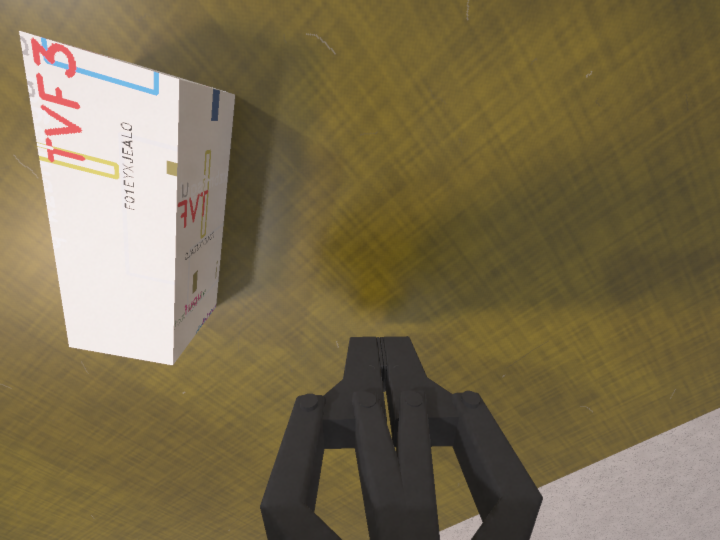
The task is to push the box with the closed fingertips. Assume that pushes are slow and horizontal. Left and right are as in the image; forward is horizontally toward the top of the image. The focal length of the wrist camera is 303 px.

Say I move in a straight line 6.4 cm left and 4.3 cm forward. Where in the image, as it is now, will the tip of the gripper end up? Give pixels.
[165, 238]

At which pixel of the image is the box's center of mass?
[153, 219]

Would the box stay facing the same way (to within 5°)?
No

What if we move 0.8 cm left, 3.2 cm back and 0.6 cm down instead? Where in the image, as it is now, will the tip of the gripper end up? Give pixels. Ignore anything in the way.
[357, 399]
